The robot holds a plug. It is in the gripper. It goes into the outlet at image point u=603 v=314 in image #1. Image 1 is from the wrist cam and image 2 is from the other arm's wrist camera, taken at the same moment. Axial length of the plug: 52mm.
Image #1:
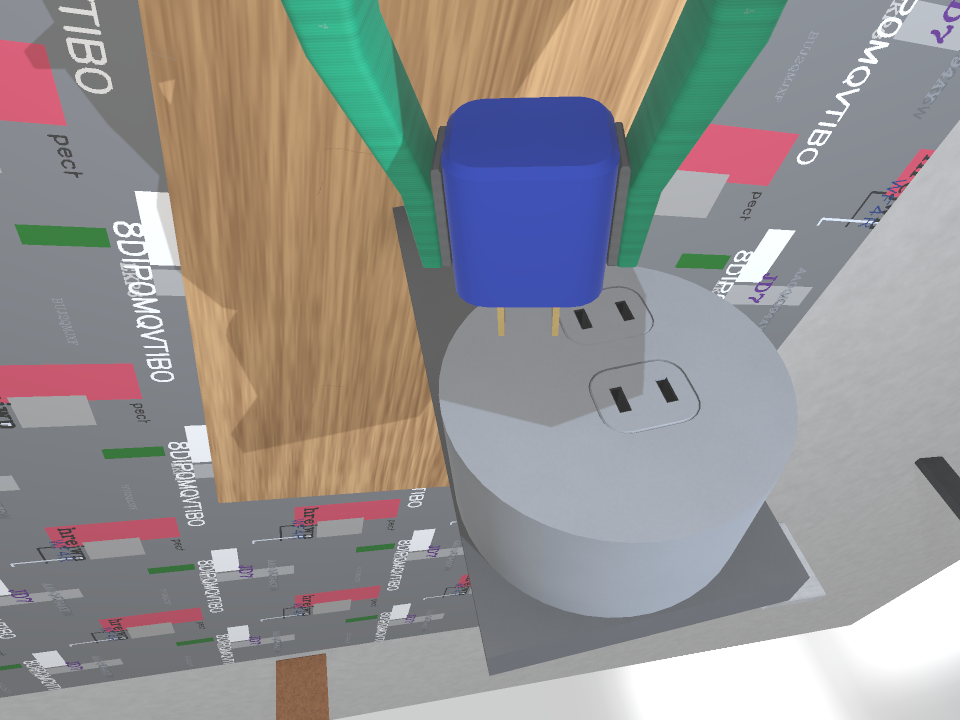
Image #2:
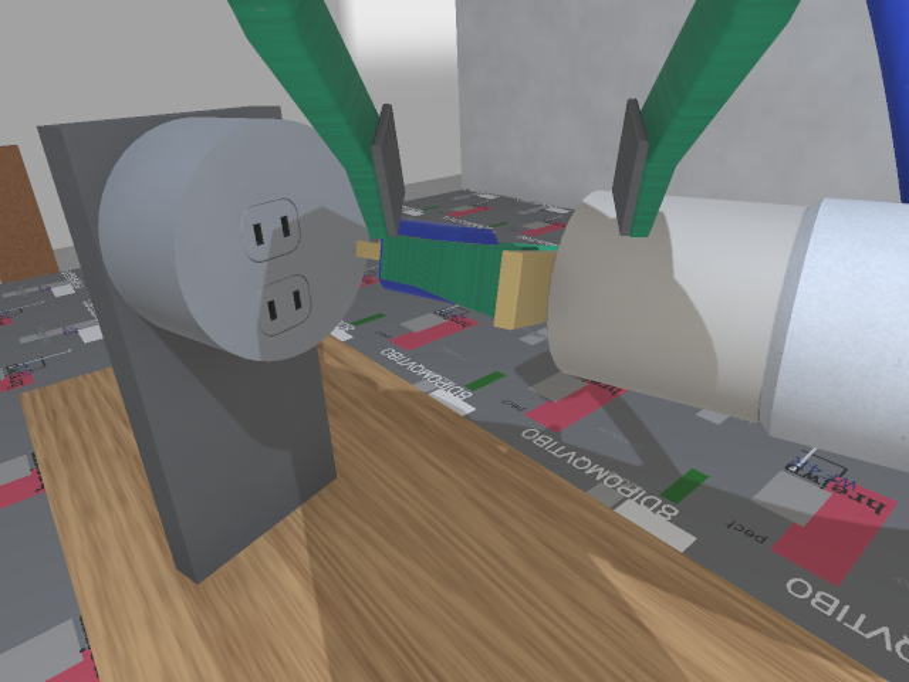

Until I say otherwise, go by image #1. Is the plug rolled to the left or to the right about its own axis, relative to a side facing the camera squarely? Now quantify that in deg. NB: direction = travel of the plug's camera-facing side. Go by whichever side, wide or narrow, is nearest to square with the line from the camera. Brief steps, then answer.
Across its tip, its midline runs from (498, 327) to (557, 327)
Square to the camera, that would run from (498, 327) to (557, 327)
So it's rolled about 0°
=> 0°
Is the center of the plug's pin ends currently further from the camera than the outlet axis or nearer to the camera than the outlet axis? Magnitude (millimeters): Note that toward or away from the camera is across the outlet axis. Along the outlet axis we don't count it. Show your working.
Image #1: tip at (528, 327), outlet at (603, 314)
Image #2: tip at (368, 248), outlet at (285, 305)
Let g be the gap along the axis, d the offset away from image #1's camera, and s the offset to the right in image #1
s ≈ -19.6 mm
In image #1 it looks -5.2 mm out along the axis: 0.71 g + 0.7 d + 0.05 s = -5.2
In image #2 it looks -30.7 mm across the axis (down is positive): 0.98 d + 0.19 s = -30.7
Solving: g = 21.2 mm, d = -27.5 mm
=> 27.5 mm nearer
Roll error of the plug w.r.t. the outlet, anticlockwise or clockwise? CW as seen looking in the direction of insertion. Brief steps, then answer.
Across its tip, its midline runs from (498, 327) to (557, 327)
Matched to the outlet, that would run from (499, 333) to (556, 321)
So it's rolled about 15° clockwise
=> Clockwise
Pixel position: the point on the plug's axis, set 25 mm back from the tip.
(528, 246)
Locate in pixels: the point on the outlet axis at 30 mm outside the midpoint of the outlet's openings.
(615, 232)
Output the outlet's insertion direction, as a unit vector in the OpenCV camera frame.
[0.06, 0.65, 0.76]
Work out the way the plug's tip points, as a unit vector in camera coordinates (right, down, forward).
[0.05, 0.65, 0.76]
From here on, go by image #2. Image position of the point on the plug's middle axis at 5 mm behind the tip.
(377, 249)
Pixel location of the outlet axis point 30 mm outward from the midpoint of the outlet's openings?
(339, 319)
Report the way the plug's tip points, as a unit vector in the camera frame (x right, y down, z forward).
[-0.83, -0.19, 0.53]
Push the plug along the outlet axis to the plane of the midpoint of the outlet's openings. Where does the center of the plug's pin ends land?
(330, 241)
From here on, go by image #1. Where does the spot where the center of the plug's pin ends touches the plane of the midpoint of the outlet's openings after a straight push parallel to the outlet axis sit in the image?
(527, 382)
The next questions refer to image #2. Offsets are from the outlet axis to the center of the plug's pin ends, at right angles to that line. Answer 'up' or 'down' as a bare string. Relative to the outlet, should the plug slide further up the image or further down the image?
down
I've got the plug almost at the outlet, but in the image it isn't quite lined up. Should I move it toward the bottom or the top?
bottom
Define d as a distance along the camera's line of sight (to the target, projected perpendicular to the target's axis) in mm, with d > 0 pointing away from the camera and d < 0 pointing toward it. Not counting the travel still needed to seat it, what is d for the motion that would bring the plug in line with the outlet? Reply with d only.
-16.8
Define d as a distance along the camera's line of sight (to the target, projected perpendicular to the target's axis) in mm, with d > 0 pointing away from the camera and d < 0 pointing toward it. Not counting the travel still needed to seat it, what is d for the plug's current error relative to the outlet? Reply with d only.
16.8
